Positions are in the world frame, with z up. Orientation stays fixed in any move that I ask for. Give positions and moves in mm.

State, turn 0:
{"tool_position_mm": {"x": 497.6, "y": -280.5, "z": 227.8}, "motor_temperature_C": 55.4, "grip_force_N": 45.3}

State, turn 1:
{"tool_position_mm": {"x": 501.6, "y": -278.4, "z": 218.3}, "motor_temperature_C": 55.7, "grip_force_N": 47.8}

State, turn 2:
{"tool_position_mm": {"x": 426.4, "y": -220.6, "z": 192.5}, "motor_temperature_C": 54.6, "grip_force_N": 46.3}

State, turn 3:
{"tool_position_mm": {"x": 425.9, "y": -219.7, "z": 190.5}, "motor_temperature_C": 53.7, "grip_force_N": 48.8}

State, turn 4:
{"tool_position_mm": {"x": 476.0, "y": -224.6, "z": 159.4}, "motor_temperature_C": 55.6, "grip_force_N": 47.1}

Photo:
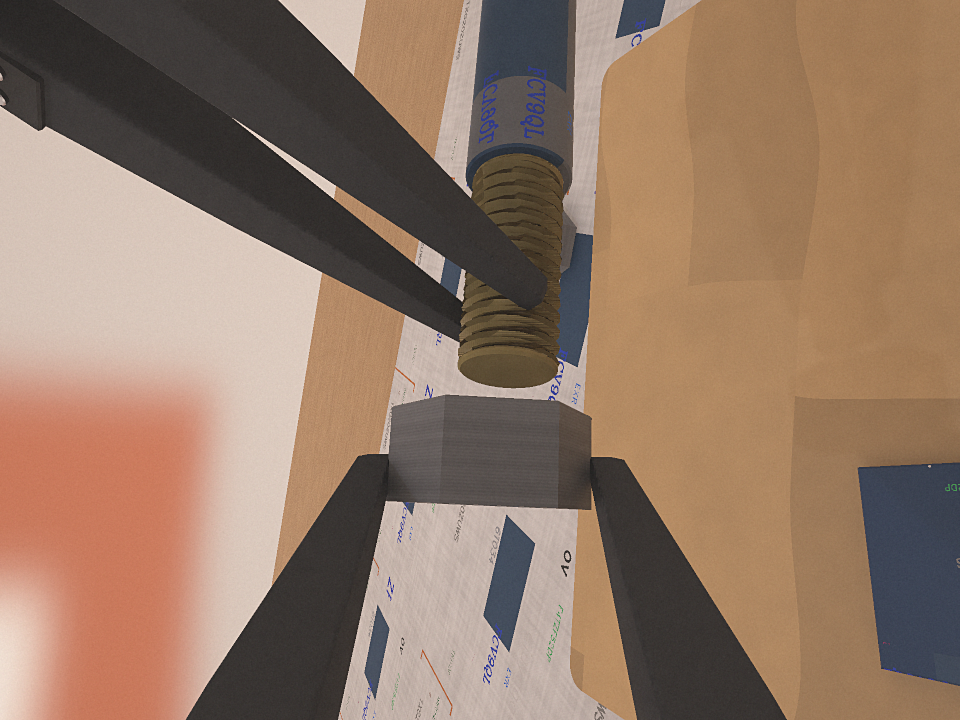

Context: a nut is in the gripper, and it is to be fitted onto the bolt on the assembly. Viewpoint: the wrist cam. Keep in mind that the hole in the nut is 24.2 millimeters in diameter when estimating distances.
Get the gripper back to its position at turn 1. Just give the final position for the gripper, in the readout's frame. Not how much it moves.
{"x": 501.6, "y": -278.4, "z": 218.3}

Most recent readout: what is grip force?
47.1 N
